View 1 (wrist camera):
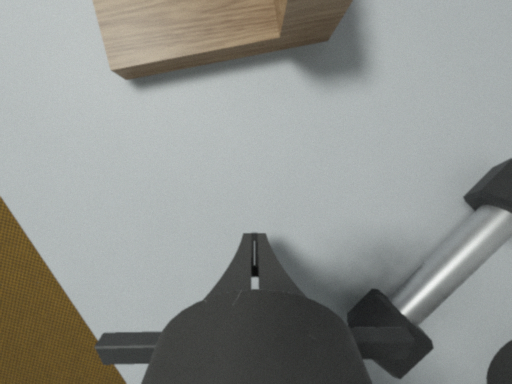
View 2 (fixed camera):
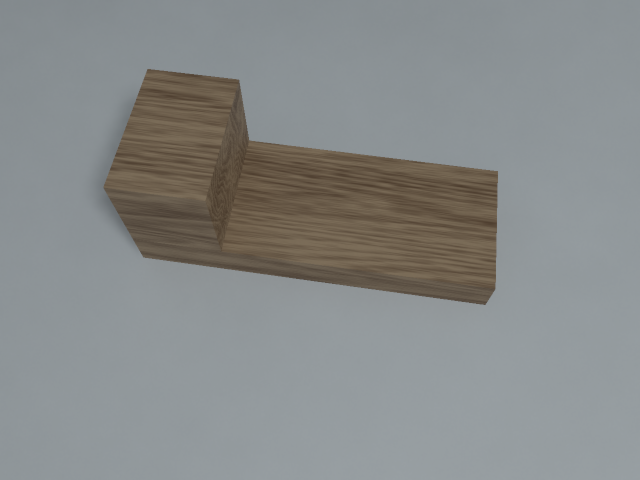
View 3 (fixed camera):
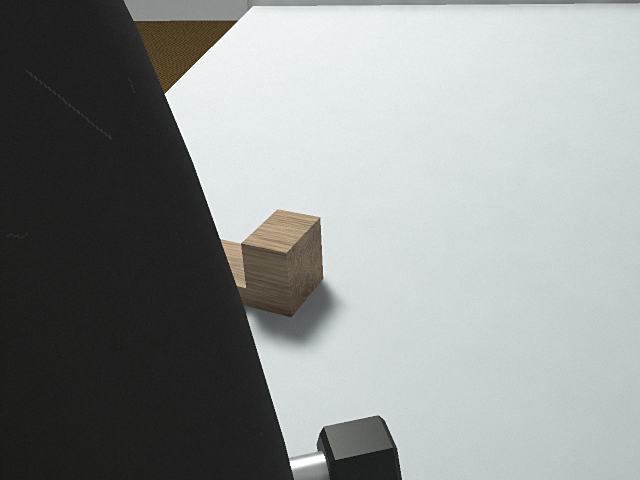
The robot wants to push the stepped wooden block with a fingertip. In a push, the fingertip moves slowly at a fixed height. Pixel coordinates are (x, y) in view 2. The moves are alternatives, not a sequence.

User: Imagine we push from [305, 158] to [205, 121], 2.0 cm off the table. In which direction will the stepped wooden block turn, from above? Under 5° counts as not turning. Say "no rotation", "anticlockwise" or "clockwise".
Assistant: anticlockwise

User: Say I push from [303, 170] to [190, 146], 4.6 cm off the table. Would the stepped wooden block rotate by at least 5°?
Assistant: No.
